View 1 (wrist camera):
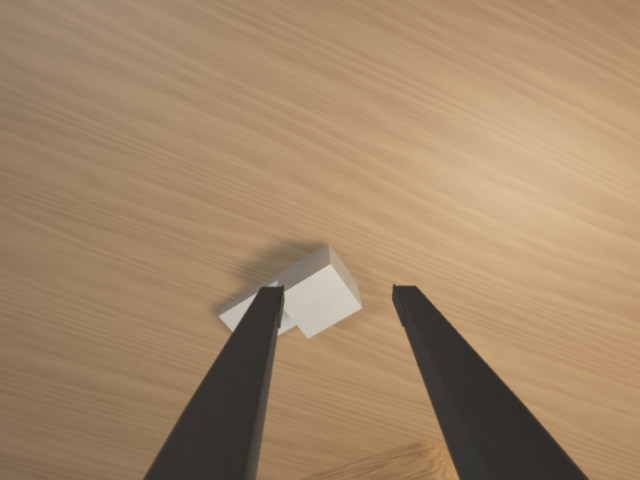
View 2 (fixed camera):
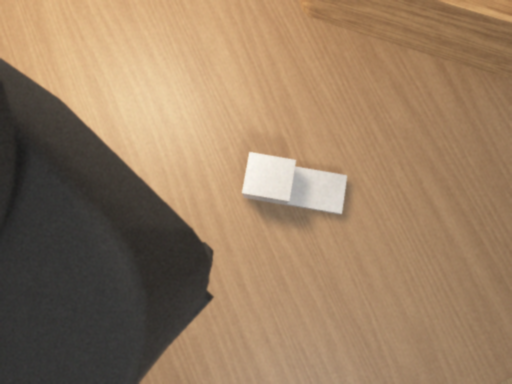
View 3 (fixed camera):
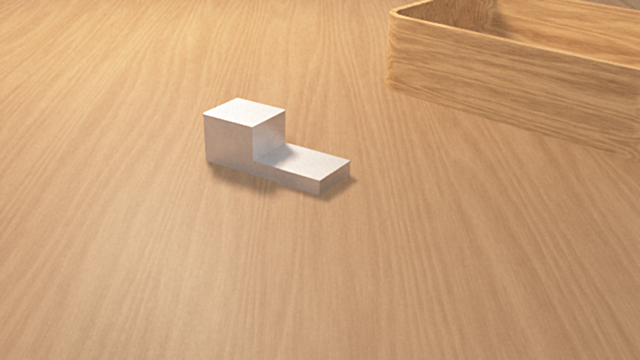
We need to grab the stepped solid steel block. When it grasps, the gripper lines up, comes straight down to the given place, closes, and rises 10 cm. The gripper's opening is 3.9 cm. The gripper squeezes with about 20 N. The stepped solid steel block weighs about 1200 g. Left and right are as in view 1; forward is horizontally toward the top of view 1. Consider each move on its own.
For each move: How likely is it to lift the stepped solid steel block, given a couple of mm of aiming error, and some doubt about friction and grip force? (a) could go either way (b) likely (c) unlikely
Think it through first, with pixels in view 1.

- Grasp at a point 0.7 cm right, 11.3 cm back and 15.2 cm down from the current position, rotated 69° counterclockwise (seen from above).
Open fingertips: (326, 336) and (342, 300)
Their height above the table: 2.6 cm
Way in: a finger hits the stepped solid steel block at (340, 309).
Answer: c

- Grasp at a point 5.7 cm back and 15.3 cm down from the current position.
Open fingertips: (301, 260) and (349, 260)
Their height above the table: 2.6 cm
Way in: clear.
The fingers overlap it by 1.9 cm from their tips.
They meet a corner or a slope.
That's too steep for friction to hold.
Answer: c
